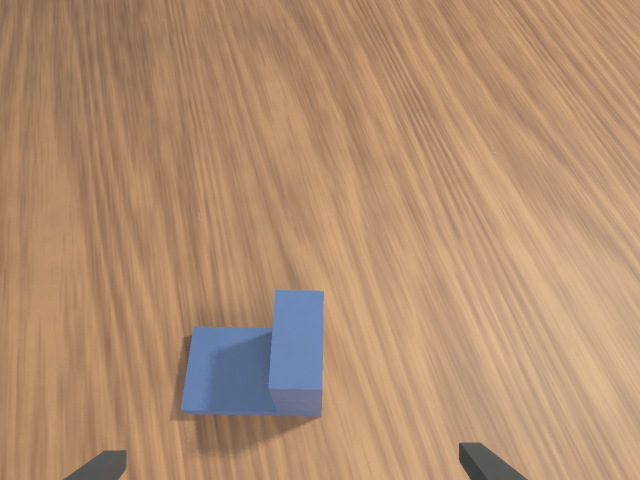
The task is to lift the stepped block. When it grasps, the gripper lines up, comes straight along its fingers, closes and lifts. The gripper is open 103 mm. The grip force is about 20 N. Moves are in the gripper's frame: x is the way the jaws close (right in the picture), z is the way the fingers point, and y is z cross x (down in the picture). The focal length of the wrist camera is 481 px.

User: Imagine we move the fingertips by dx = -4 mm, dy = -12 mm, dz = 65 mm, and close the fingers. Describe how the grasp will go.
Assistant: The fingers miss it, and close on air.

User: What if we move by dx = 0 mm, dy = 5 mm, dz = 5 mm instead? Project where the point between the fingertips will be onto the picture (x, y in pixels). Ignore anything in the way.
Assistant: [292, 464]

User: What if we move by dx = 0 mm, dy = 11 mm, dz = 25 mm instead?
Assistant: [296, 453]
